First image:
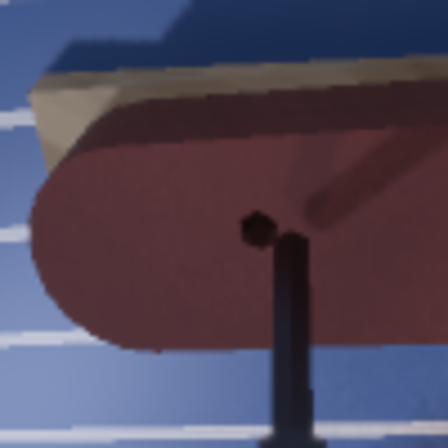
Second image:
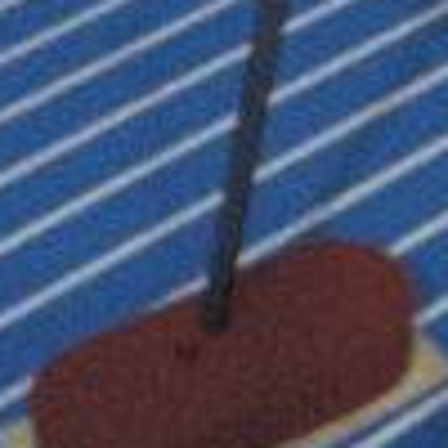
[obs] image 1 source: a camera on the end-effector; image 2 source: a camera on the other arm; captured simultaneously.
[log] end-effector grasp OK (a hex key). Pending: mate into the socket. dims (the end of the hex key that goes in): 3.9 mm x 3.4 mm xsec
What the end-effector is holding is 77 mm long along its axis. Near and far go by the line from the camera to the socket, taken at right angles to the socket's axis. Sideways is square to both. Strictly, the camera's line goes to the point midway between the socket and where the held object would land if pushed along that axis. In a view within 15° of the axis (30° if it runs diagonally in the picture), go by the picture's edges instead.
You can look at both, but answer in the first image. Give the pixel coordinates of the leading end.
(291, 246)
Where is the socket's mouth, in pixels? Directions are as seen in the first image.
(259, 230)
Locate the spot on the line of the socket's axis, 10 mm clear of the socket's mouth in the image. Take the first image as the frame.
(236, 277)
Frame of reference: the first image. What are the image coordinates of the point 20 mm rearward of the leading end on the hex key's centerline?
(291, 348)
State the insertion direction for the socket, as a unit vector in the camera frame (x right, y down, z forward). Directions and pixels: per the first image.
[0.21, -0.52, 0.83]
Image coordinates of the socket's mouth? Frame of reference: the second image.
(187, 350)
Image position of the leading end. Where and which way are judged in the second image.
(211, 329)
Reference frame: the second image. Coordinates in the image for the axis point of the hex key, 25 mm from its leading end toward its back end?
(237, 188)
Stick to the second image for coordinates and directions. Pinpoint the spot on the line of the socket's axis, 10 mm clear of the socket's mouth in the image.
(183, 300)
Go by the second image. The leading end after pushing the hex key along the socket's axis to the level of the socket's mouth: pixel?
(212, 342)
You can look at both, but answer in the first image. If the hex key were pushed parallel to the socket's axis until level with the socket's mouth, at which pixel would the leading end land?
(297, 234)
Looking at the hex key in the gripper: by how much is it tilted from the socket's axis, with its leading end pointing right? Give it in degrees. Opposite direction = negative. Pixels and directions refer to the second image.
-11
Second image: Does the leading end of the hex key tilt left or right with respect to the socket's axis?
Left
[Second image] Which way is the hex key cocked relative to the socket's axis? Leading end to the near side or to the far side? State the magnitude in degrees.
5° to the near side
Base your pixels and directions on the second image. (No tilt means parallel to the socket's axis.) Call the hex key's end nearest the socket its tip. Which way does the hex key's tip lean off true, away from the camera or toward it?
Toward
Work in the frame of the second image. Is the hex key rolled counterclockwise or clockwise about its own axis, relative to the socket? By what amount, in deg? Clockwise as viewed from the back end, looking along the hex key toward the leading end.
Can't tell exactly from this view: somewhere between 27° clockwise and 4° counterclockwise. I'd look again from closer, or from another side.
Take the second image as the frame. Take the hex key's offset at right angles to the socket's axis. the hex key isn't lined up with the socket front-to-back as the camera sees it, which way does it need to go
forward, toward the camera
